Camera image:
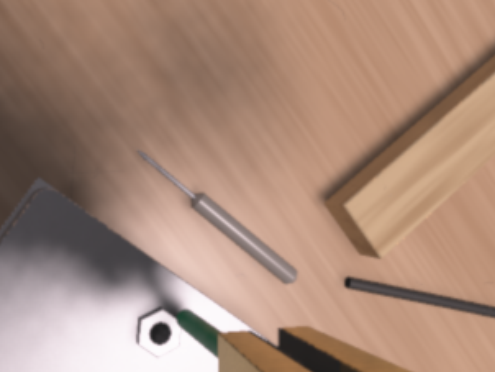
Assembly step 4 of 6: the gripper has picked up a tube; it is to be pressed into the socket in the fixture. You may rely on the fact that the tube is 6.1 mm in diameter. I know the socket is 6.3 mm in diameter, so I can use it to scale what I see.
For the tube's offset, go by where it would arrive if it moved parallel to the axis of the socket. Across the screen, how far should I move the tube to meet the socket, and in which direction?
8 mm to the left
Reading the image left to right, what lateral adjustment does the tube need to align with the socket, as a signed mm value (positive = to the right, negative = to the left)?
-8 mm
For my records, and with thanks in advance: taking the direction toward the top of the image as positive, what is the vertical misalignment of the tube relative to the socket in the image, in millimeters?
+4 mm
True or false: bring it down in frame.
True
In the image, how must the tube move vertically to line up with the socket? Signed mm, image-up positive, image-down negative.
-4 mm
